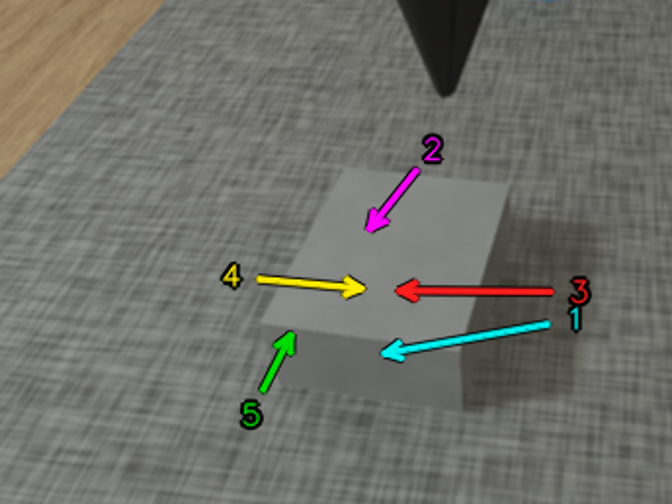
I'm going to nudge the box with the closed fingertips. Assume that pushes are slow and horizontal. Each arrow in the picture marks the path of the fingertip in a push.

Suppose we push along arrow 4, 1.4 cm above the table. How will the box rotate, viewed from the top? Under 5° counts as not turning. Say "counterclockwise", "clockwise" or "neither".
neither
